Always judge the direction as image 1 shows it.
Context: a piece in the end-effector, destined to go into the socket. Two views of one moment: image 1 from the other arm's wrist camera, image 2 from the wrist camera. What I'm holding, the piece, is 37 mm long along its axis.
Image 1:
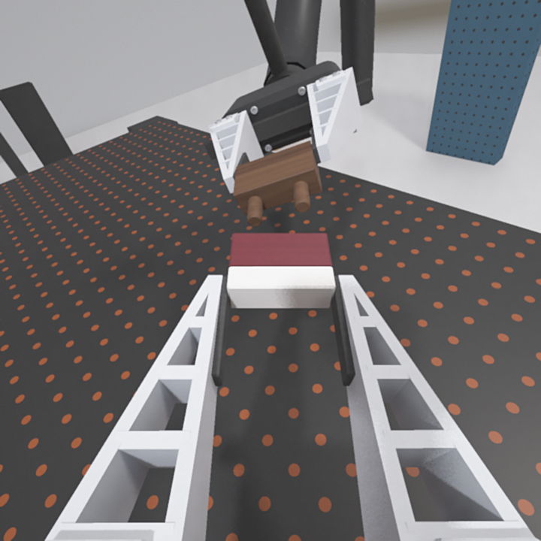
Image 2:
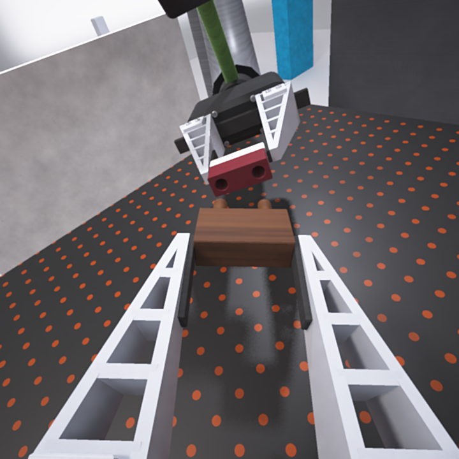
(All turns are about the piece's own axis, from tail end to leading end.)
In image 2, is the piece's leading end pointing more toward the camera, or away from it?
Away
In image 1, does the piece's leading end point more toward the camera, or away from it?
Toward
